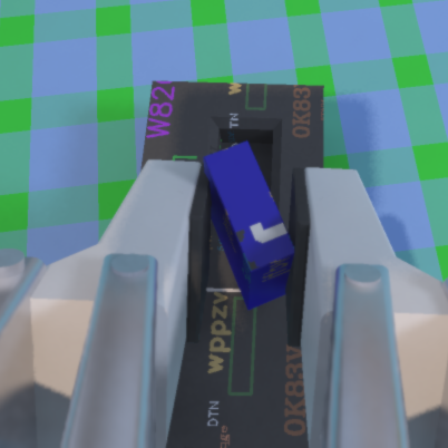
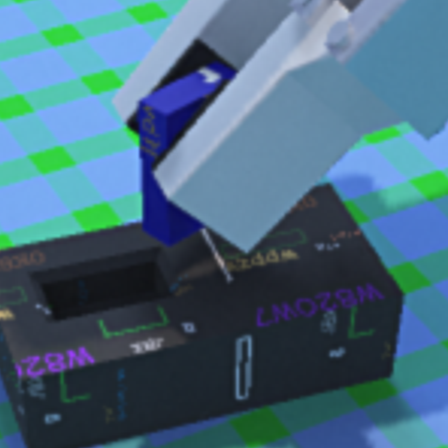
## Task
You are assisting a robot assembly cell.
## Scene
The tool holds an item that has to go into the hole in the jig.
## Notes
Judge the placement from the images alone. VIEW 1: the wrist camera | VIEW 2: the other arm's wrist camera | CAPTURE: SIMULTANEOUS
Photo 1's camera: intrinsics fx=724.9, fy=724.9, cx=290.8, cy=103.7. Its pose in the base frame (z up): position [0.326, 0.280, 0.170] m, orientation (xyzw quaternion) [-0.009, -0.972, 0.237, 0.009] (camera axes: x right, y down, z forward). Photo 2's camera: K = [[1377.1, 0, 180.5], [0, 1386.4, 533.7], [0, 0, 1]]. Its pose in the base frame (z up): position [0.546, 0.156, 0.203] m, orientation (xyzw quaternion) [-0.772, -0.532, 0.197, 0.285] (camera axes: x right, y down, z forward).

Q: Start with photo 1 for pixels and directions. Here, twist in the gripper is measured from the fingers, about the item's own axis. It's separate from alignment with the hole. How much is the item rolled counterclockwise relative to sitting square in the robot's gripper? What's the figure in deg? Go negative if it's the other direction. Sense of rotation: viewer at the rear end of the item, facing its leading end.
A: +25

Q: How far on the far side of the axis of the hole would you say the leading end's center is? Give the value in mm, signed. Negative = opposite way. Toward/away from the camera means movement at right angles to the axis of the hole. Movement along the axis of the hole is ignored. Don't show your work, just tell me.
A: -19.6

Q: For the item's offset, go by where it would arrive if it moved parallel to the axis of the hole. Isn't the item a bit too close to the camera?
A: Yes

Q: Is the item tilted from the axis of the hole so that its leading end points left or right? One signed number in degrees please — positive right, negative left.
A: -3

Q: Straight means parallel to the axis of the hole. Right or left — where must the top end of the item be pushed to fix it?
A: It must be pushed to the left.

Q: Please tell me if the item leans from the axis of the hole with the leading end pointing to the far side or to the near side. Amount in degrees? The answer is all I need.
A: far side, 1 degree

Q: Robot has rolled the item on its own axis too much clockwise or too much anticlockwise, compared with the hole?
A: anticlockwise

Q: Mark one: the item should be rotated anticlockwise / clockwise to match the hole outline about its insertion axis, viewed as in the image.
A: clockwise
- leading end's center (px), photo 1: (246, 253)
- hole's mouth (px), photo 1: (242, 177)
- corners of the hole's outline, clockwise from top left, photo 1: (218, 124), (273, 126), (268, 234), (209, 232)
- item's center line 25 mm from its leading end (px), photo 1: (248, 211)
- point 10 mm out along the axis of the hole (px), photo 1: (240, 159)
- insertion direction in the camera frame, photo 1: [-0.01, 0.46, 0.89]
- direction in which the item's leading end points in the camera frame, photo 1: [-0.07, 0.46, 0.89]
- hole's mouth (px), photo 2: (106, 283)
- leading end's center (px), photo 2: (193, 219)
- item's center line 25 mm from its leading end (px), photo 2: (192, 106)
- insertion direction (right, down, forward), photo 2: [0.00, 0.65, 0.76]
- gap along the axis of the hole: 9.7 mm
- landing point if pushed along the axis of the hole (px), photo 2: (192, 257)
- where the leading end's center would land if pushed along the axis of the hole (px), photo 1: (248, 266)

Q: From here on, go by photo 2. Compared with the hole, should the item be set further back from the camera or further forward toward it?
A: Further forward

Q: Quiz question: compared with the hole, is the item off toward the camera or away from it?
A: Away from it

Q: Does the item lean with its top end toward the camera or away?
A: away

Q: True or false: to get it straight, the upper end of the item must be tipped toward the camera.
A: True
